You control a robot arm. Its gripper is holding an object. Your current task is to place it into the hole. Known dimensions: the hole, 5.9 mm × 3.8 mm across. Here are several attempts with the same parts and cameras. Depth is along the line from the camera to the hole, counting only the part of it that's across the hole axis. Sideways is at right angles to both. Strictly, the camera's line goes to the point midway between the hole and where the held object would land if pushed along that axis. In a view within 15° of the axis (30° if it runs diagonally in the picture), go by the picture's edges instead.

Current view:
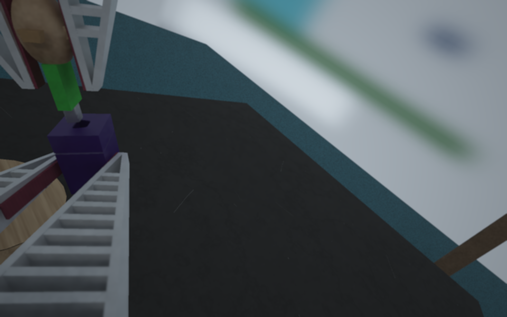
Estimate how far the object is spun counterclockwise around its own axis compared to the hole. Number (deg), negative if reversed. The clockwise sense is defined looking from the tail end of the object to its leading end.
0
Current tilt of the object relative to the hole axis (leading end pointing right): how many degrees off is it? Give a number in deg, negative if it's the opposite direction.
0
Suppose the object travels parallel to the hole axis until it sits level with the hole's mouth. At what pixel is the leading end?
(77, 123)

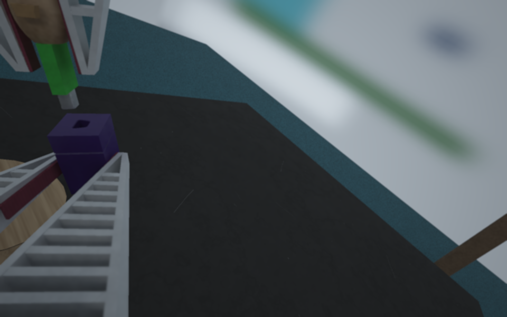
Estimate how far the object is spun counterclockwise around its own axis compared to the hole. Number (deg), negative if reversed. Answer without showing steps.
0
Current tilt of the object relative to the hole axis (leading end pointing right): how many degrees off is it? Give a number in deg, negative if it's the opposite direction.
-1
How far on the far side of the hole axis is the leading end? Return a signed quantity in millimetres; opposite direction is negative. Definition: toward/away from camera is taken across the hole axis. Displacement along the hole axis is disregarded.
-0.4
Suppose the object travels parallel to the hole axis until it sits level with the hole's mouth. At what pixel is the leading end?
(77, 125)
